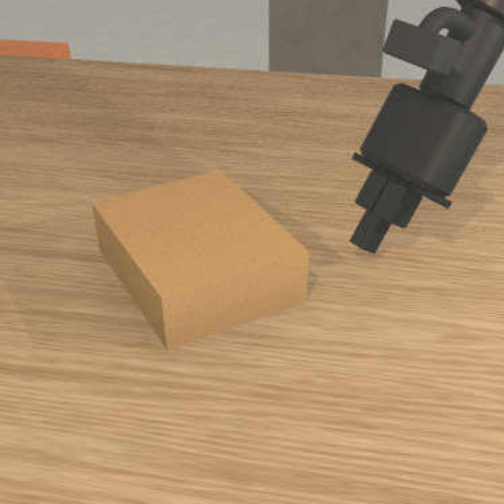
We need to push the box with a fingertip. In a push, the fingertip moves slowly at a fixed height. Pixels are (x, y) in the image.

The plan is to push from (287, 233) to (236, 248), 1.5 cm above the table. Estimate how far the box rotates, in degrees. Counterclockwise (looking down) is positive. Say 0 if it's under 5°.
0
